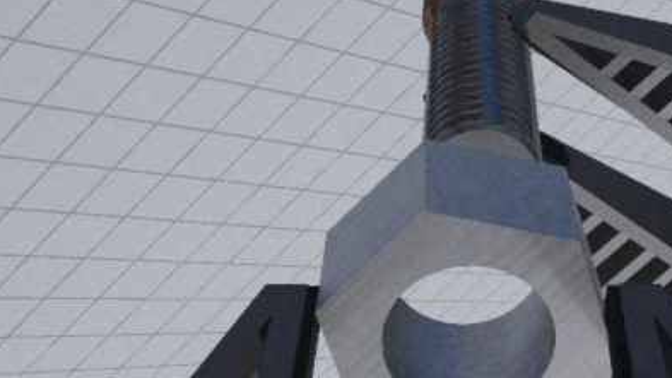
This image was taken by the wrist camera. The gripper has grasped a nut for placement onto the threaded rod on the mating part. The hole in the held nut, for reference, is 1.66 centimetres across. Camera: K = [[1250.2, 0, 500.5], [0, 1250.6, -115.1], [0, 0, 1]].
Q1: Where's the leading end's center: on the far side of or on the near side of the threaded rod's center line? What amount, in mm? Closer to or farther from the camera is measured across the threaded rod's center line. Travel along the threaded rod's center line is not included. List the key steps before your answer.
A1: Leading end at x=465, y=257, threaded rod at x=481, y=180
Gap along the axis ≈ 25.7 mm
Pushed straight on, it lands at x=466, y=134
Its miss has a component of 46.8 px to the near side
Scale that way ≈ 7.02 px/mm
Offset = 46.8 / 7.02 = 6.7 mm
So: near side, 6.7 mm
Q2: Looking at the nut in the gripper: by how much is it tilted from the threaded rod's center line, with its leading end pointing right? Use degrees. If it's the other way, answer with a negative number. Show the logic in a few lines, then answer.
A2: Leading end at x=465, y=257
10 mm back along its center line: x=467, y=317
If it were straight, that would be at x=464, y=318
The difference has a component of 3.0 px right
At about 10.25 px/mm, that's 3.0 / 10.25 = 0.3 mm
Its tail end leans asin(0.3 / 10) = 2° that way, so its leading end points left
So: -2
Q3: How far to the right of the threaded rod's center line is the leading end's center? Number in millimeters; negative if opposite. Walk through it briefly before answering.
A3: Leading end at x=465, y=257, threaded rod at x=481, y=180
Gap along the axis ≈ 25.7 mm
Pushed straight on, it lands at x=466, y=134
Its miss has a component of 15.6 px left
Scale that way ≈ 7.97 px/mm
Offset = 15.6 / 7.97 = 2.0 mm
So: -2.0
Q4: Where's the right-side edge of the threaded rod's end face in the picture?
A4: x=539, y=180
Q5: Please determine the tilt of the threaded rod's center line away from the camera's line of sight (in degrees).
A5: 32°
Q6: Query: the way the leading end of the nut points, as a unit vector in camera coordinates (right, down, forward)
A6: [-0.05, -0.30, 0.95]
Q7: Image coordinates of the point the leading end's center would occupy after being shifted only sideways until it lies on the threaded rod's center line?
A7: x=484, y=310
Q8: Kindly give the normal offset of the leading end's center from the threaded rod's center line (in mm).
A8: 7.0 mm
